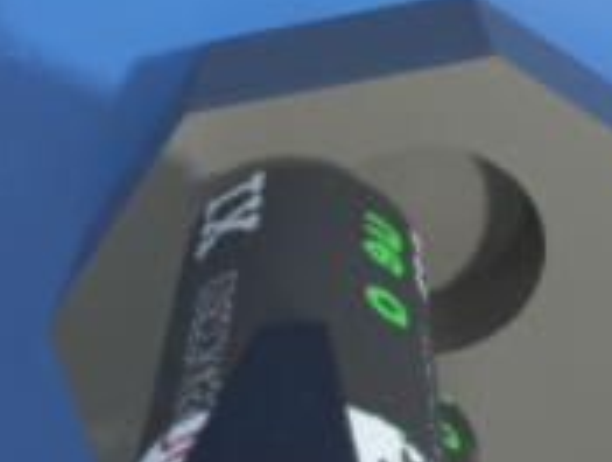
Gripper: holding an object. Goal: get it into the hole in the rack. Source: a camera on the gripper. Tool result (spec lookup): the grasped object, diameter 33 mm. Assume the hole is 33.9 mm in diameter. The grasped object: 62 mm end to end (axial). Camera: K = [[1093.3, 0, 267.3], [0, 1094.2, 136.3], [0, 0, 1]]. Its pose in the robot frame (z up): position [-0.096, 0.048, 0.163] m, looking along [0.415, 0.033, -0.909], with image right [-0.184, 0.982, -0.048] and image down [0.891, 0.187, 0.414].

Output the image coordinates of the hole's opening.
(423, 255)
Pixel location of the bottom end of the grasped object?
(303, 270)
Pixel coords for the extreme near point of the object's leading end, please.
(293, 165)
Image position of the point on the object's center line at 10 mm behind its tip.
(300, 313)
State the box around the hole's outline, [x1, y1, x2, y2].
[302, 146, 544, 355]
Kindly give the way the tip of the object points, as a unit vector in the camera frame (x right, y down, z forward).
[0.06, -0.45, 0.89]
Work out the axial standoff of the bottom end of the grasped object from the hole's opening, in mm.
3.5
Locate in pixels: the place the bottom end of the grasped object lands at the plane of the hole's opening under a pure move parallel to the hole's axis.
(303, 257)
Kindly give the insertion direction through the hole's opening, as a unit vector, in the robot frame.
[0.00, 0.00, -1.00]
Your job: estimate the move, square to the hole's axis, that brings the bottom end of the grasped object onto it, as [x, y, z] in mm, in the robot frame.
[-3.9, 16.4, 0.0]
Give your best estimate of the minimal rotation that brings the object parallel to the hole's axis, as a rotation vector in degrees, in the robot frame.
[0, -2, 0]
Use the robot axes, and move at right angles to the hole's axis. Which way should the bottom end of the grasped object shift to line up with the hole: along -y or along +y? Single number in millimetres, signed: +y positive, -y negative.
16.4
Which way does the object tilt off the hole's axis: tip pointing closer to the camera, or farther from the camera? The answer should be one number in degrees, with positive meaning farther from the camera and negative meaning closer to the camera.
-2
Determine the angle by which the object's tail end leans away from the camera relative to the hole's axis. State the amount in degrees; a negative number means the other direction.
2
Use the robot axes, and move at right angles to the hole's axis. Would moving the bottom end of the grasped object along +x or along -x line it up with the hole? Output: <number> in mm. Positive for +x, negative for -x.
-3.9
